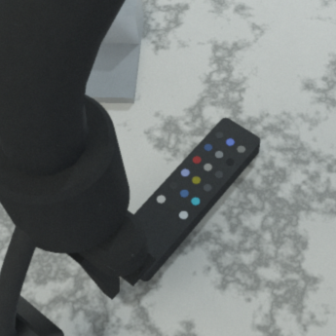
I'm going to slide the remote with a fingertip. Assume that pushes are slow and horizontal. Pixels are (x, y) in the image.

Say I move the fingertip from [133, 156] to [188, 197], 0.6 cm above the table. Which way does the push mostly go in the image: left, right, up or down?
right

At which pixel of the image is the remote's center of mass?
[187, 194]

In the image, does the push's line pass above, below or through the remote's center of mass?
Through it

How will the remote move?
It slides along with almost no turn.
